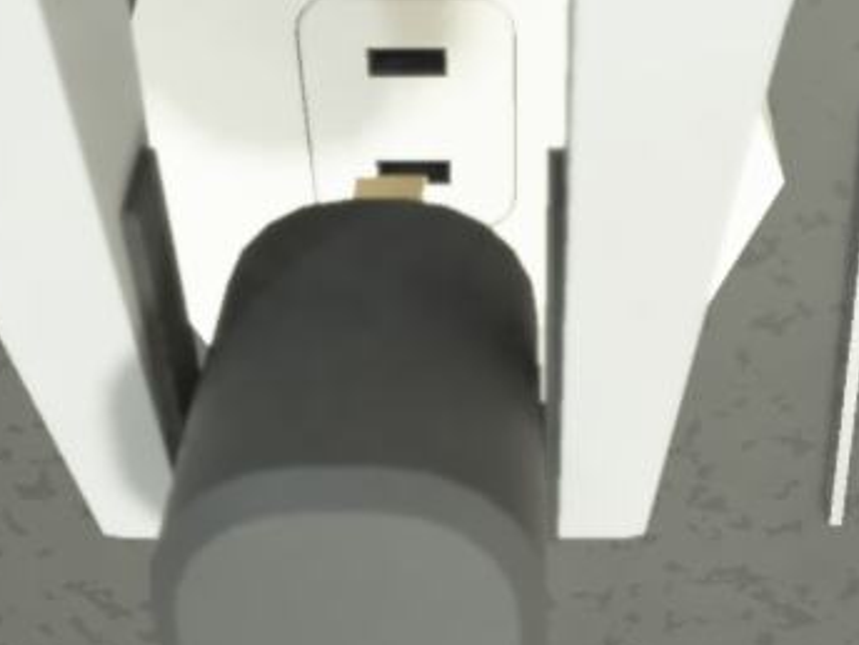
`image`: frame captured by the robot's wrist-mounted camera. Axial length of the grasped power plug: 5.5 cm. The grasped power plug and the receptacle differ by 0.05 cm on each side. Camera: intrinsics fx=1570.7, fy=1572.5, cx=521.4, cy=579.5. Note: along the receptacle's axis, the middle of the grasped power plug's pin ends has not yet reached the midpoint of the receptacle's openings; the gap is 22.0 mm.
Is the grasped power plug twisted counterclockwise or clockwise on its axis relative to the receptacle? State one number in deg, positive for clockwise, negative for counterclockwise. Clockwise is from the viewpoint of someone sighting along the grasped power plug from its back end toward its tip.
0

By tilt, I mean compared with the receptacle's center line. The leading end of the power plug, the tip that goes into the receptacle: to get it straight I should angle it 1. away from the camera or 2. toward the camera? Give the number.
2

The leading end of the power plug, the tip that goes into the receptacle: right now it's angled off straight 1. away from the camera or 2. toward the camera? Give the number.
1

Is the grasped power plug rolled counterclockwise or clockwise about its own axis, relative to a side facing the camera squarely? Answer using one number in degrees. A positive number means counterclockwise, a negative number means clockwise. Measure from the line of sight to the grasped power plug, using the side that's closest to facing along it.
9

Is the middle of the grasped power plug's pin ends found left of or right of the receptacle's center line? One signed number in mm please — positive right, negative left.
-0.5
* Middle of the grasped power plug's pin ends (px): [394, 245]
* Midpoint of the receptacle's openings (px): [410, 119]
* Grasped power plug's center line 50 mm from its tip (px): [355, 597]
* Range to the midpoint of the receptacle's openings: 16.8 cm
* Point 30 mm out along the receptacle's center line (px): [394, 300]
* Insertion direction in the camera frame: [0.00, -0.74, 0.67]
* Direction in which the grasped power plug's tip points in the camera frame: [-0.01, -0.65, 0.76]
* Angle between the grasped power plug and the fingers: 83°
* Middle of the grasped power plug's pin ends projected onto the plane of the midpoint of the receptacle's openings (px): [406, 117]
